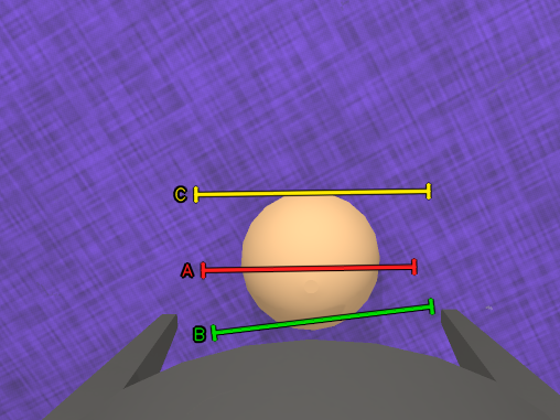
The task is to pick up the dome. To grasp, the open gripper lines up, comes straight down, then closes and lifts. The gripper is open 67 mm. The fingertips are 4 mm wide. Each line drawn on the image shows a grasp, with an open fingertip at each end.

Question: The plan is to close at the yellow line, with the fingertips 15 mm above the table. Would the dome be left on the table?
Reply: Yes
